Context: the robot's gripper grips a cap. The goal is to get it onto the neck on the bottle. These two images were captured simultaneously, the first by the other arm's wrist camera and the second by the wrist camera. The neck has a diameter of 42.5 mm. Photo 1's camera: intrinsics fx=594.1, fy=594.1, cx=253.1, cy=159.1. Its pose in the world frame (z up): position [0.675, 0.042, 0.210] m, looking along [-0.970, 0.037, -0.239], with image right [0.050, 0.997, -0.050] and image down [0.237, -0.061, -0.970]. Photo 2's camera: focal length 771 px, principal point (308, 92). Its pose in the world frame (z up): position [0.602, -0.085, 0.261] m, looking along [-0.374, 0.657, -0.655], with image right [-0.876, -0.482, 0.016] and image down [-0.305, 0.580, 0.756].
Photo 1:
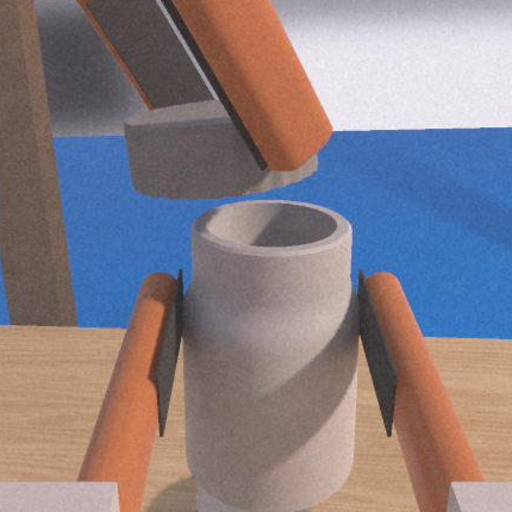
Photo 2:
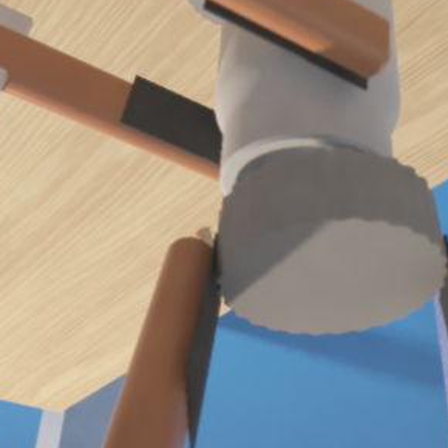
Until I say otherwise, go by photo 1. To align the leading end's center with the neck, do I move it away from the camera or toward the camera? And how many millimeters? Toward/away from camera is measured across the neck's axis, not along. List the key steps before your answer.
Photo 1: leading end at (225, 172), neck at (271, 222)
Photo 2: leading end at (327, 215), neck at (307, 186)
Let g be the gap along the axis, d the offset away from photo 1's camera, and s the offset to the right in photo 1
s ≈ -12.0 mm
In photo 1 it looks 12.6 mm out along the axis: 0.94 g + 0.33 d + 0.01 s = 12.6
In photo 2 it looks 4.4 mm across the axis (right is positive): 0.86 d - 0.51 s = 4.4
Solving: g = 14.2 mm, d = -2.0 mm
Answer: Away, 2.0 mm
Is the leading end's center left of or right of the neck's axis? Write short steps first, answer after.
Leading end at (225, 172), neck at (271, 222)
Gap along the axis ≈ 14.3 mm
Pushed straight on, it lands at (226, 225)
Its miss has a component of 45.3 px left
Scale that way ≈ 3.78 px/mm
Offset = 45.3 / 3.78 = 12.0 mm
Answer: Left
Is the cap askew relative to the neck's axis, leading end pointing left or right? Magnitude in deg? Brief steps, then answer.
Leading end at (225, 172)
10 mm back along its center line: (221, 134)
If it were straight, that would be at (225, 134)
The difference has a component of 4.0 px left
At about 3.95 px/mm, that's 4.0 / 3.95 = 1.0 mm
Its back end leans asin(1.0 / 10) = 6° that way, so its leading end points right
Answer: Right, 6°
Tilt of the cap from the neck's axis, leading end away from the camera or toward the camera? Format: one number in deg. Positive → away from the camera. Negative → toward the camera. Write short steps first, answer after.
Leading end at (225, 172)
10 mm back along its center line: (221, 134)
If it were straight, that would be at (225, 134)
The difference has a component of 0.1 px away from the camera
At about 0.77 px/mm, that's 0.1 / 0.77 = 0.1 mm
Its back end leans asin(0.1 / 10) = 1° that way, so its leading end points toward the camera
Answer: -1
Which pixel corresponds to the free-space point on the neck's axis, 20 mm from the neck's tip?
(272, 149)
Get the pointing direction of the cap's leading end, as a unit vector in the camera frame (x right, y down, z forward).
[0.10, 0.97, 0.22]
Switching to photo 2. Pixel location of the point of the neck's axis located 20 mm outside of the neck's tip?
(306, 262)
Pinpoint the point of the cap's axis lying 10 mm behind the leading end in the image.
(330, 255)
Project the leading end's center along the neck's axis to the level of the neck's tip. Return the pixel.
(326, 161)
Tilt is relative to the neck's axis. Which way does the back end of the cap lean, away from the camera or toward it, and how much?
Toward the camera, 4 degrees.
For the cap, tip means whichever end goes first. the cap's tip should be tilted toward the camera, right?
yes
